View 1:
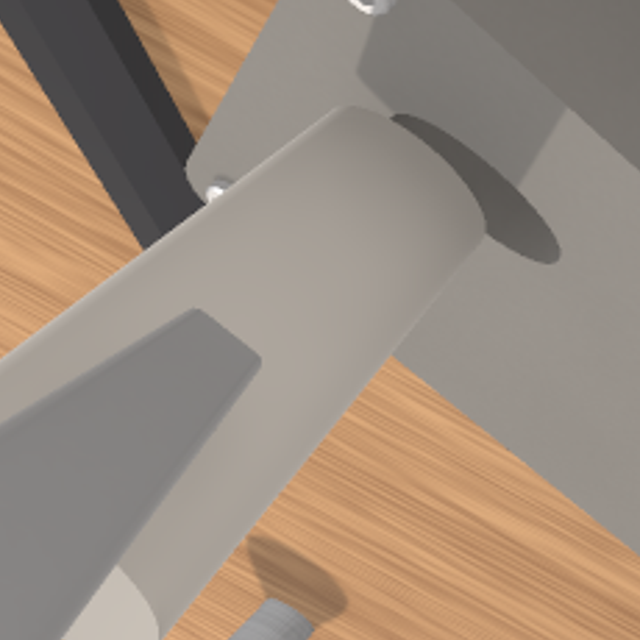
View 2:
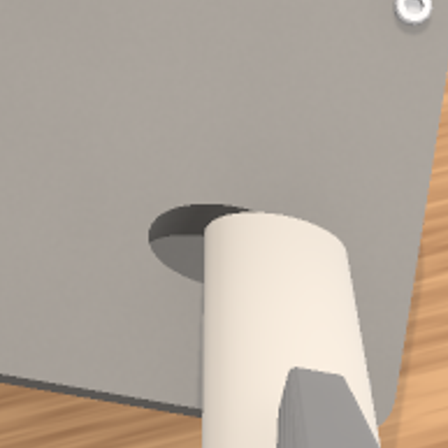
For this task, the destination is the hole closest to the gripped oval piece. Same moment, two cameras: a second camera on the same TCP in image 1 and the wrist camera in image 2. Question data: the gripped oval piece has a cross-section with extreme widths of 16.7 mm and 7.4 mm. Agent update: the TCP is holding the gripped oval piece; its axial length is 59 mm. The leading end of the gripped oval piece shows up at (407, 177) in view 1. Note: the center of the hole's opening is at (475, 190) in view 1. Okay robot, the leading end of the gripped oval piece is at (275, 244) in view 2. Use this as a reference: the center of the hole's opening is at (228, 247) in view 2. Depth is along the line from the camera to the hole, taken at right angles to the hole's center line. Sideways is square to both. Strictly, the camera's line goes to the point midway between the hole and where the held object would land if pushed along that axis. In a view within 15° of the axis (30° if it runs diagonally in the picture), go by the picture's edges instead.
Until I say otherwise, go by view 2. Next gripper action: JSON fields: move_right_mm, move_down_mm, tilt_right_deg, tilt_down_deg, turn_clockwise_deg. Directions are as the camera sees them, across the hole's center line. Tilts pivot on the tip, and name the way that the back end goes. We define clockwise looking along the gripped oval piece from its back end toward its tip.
{"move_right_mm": -5.1, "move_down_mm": 0.1, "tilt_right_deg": 5, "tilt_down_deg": -32, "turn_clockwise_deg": 0}
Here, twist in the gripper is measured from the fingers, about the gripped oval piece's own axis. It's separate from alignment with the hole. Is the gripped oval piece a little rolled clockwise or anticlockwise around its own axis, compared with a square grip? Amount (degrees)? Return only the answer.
0°
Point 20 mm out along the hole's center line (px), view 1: (333, 347)
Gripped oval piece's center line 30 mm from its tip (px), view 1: (261, 319)
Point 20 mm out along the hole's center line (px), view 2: (250, 223)
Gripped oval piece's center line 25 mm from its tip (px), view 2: (284, 347)
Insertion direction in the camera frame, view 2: [-0.11, 0.09, 0.99]
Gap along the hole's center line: 0.30 cm
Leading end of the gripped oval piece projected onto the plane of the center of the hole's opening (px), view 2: (272, 247)
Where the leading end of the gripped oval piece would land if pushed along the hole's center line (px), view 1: (427, 156)
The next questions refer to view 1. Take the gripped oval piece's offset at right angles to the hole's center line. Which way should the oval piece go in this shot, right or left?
It should go right.
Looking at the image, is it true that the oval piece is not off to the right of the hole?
Yes
